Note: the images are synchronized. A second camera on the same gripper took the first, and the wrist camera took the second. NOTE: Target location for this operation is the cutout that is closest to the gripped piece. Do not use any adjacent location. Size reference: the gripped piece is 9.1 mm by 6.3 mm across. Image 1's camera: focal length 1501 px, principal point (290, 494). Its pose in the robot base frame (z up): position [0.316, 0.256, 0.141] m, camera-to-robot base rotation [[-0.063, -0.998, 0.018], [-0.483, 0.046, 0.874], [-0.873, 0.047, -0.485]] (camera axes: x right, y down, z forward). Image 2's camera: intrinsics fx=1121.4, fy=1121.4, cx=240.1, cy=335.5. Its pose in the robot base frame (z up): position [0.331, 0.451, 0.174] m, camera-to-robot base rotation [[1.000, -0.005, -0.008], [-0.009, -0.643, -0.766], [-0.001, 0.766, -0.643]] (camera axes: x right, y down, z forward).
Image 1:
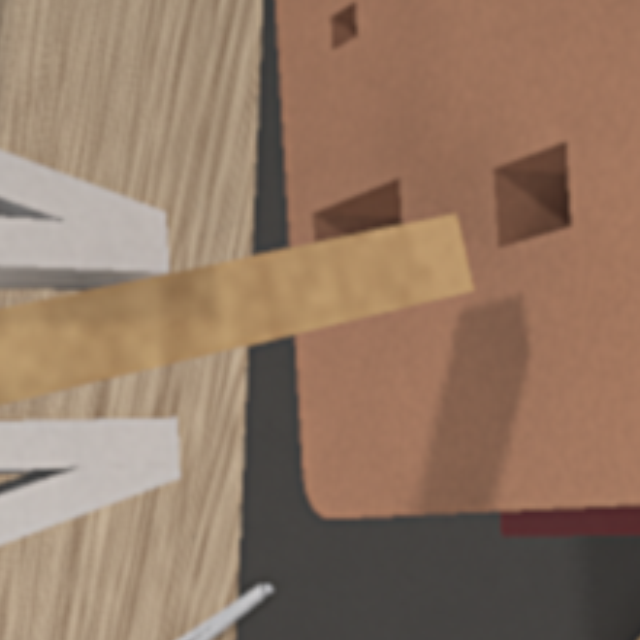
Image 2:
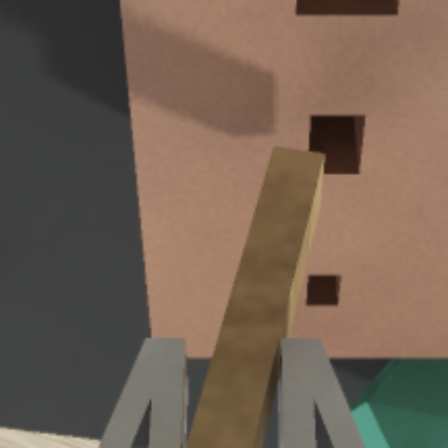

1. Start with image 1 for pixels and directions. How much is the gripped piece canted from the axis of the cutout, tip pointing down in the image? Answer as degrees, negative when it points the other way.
-11
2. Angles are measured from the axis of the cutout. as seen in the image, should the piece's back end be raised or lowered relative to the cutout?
it should be raised.
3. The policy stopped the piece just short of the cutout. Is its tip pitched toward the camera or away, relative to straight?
Its tip is pitched away from the camera.
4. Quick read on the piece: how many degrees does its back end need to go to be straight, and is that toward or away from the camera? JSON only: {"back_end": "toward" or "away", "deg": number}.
{"back_end": "away", "deg": 4}
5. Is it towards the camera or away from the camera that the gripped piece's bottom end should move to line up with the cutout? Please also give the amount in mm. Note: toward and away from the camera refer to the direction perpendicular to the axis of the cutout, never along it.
1 mm towards
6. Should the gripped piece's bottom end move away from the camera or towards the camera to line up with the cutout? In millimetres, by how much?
1 mm towards
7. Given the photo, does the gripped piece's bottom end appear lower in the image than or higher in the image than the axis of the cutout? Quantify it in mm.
6 mm lower
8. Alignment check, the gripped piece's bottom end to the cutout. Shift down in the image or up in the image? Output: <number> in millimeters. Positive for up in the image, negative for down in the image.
6
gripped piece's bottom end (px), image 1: (433, 261)
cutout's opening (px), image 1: (531, 196)
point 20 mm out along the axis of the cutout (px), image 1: (326, 183)
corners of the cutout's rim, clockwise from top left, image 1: (493, 168), (566, 140), (571, 226), (498, 248)
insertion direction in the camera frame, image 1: [0.87, -0.05, 0.48]
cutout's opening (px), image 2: (335, 145)
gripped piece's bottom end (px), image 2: (297, 176)
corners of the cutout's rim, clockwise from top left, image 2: (310, 115), (365, 115), (359, 173), (307, 173)
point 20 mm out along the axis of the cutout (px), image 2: (344, 255)
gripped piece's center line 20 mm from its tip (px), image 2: (265, 296)
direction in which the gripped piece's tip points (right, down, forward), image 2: [0.21, -0.77, 0.61]
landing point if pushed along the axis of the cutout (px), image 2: (295, 130)
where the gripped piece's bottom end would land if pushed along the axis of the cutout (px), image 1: (517, 264)
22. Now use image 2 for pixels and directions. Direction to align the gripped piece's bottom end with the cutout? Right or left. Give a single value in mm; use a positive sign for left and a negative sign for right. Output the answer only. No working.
-5
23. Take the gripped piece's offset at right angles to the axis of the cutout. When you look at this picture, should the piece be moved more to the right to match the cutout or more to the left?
right
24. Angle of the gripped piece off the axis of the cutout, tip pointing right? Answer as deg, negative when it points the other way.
12
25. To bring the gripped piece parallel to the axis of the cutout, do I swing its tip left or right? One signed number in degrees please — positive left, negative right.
12
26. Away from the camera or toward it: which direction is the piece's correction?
Away from the camera.
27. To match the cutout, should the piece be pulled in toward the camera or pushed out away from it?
Pushed out
